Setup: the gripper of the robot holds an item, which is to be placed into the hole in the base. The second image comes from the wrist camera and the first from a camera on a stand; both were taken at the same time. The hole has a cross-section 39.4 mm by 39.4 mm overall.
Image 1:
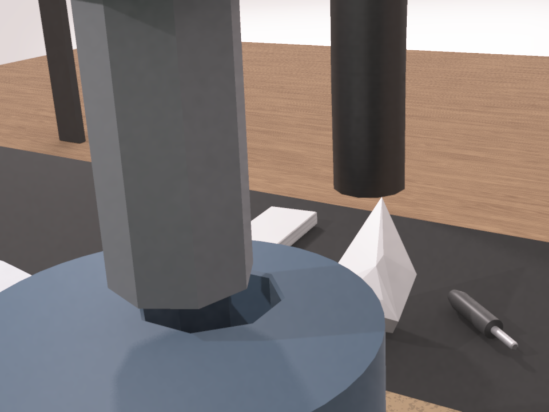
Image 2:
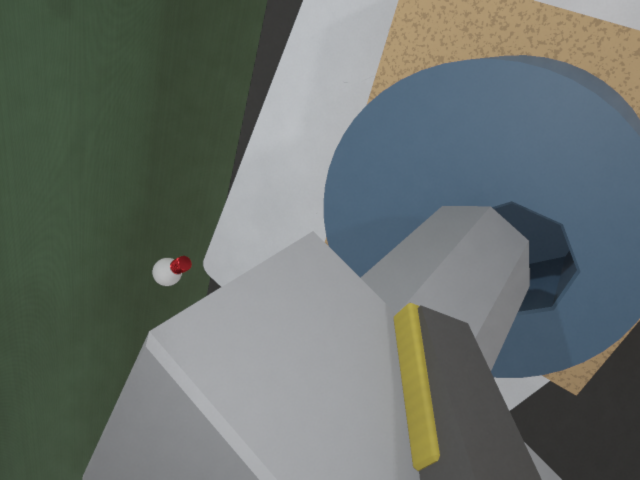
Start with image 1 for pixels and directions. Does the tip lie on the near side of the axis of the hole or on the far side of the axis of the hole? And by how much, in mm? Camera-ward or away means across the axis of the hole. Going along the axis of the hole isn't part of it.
Near side, 9 mm
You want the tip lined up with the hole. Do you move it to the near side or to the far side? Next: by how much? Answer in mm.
Far side, 9 mm
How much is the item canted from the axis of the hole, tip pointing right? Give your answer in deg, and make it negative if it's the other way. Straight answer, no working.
-0.8
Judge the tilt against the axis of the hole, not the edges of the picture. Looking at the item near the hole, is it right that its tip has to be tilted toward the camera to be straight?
Yes
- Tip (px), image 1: x=182, y=274
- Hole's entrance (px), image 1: x=209, y=295
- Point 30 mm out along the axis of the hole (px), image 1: x=201, y=200
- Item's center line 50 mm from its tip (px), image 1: x=166, y=99
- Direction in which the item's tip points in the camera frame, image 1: [0.04, 0.93, 0.37]
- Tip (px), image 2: x=469, y=259
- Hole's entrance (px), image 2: x=507, y=262
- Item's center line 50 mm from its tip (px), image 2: x=411, y=334
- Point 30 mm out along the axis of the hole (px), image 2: x=488, y=299
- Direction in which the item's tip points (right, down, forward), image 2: [0.55, -0.36, 0.76]
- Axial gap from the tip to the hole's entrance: 12 mm
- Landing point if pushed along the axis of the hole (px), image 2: x=477, y=247
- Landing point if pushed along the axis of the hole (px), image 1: x=186, y=312
